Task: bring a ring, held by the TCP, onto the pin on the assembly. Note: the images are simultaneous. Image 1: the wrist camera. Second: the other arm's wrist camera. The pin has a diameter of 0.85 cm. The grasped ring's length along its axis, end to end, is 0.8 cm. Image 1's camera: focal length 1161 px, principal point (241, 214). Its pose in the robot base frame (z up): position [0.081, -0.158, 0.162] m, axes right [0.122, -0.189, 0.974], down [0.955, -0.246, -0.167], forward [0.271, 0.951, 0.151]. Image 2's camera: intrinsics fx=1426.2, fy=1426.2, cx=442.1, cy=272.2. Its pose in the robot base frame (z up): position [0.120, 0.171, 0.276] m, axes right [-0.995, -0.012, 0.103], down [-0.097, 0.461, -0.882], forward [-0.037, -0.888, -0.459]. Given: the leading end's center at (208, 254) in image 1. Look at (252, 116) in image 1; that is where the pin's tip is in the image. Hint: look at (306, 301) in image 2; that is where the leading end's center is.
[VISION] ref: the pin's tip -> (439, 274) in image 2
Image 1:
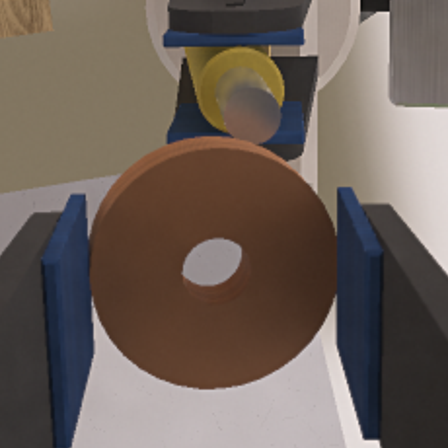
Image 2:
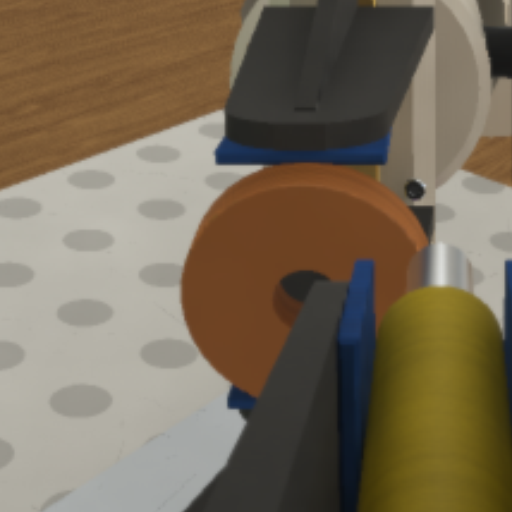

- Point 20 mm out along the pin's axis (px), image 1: (266, 144)
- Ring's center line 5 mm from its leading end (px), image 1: (213, 264)
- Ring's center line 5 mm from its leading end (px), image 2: (310, 285)
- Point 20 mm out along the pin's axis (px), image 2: (440, 223)
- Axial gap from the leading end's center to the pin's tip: 8.8 mm
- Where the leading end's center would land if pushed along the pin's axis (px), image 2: (300, 326)
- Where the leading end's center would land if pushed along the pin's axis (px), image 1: (205, 236)
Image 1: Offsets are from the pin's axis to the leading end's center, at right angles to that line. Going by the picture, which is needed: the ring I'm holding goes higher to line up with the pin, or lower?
higher
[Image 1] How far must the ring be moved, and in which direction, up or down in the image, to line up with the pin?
18.4 mm up
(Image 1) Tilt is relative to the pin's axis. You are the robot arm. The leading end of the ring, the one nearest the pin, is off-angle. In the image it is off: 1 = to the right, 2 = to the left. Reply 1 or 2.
2
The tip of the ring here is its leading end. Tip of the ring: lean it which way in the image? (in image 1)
Right
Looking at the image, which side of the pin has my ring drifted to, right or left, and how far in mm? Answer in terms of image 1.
Left, 7.1 mm
